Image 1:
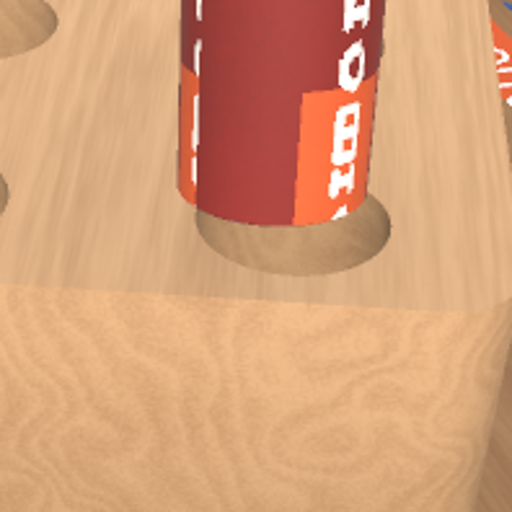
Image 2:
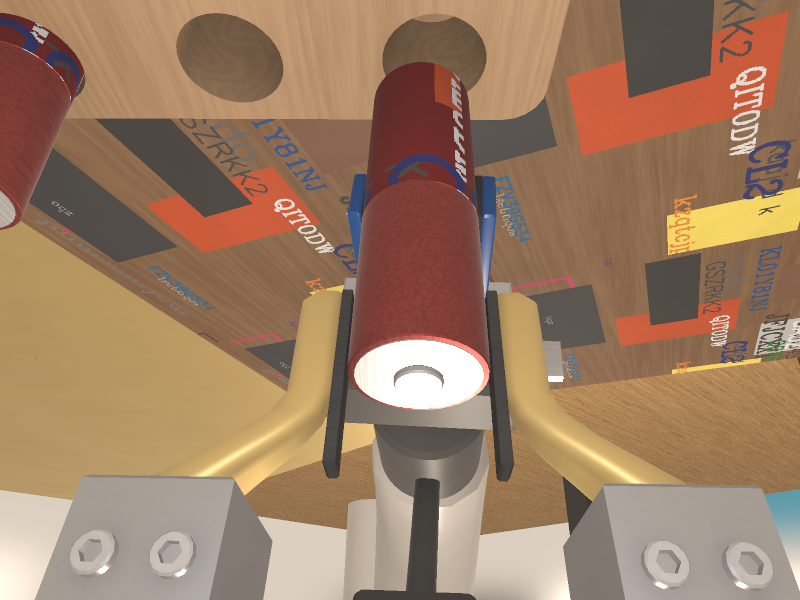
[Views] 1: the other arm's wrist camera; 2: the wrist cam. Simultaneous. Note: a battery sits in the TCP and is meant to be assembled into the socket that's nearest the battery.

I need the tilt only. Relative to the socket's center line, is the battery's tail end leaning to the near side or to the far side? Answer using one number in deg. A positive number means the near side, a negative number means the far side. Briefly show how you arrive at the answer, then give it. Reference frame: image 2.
Tip at (421, 105)
50 mm back along its center line: (419, 274)
If it were straight, that would be at (422, 299)
The difference has a component of 22.4 px to the near side
At about 3.03 px/mm, that's 22.4 / 3.03 = 7.4 mm
Its tail end leans asin(7.4 / 50) = 9° that way, so its tip points to the far side
Final answer: 9

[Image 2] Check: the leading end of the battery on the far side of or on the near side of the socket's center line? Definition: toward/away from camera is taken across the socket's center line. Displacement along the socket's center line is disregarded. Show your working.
Image 2: tip at (421, 105), socket at (434, 61)
Image 1: tip at (271, 189), socket at (293, 220)
Let g be the gap along the axis, d the offset away from image 2's camera, and s the offset to the right in image 2
s ≈ -3.0 mm
In image 2 it looks 8.9 mm out along the axis: 0.61 g + 0.79 d + 0.01 s = 8.9
In image 1 it looks 3.1 mm out along the axis: 0.85 g - 0.53 d + 0.03 s = 3.1
Solving: g = 7.3 mm, d = 5.7 mm
Final answer: Far side
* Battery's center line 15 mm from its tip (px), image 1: (279, 52)
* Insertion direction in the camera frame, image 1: [-0.03, 0.69, 0.73]
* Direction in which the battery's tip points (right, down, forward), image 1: [-0.03, 0.79, 0.62]
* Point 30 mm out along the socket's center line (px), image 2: (436, 163)
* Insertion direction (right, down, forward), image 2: [0.01, -0.86, 0.51]
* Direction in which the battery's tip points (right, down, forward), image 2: [0.02, -0.78, 0.63]
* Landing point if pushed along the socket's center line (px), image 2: (421, 83)
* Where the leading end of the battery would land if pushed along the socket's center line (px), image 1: (267, 246)
